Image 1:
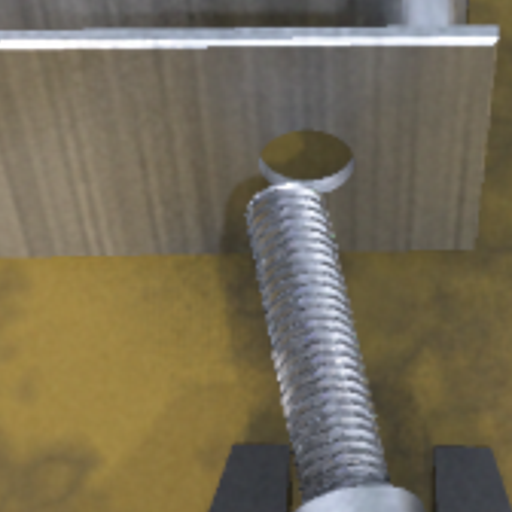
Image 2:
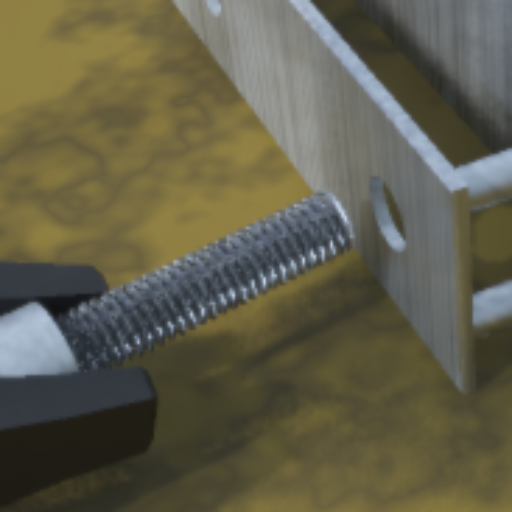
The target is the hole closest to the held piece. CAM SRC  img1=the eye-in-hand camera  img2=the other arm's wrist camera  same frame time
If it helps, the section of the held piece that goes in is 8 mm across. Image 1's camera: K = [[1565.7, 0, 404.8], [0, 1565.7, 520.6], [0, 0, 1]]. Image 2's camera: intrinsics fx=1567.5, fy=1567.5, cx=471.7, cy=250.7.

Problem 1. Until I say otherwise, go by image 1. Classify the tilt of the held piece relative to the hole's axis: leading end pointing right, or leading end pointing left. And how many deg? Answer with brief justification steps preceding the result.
Leading end at (285, 208)
30 mm back along its center line: (342, 475)
If it were straight, that would be at (288, 481)
The difference has a component of 54.0 px right
At about 11.59 px/mm, that's 54.0 / 11.59 = 4.7 mm
Its tail end leans asin(4.7 / 30) = 9° that way, so its leading end points left
Final answer: left, 9°
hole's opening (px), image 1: (306, 163)
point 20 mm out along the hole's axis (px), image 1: (310, 332)
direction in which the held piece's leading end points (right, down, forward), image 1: [-0.20, -0.86, 0.46]
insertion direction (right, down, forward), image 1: [-0.05, -0.88, 0.47]
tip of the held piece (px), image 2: (336, 220)
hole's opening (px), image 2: (387, 214)
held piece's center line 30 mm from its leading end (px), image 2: (100, 335)
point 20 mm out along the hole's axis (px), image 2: (223, 272)
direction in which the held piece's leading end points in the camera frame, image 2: [0.80, -0.42, 0.44]
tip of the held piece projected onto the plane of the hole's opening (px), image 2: (379, 205)
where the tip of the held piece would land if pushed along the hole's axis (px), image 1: (285, 165)
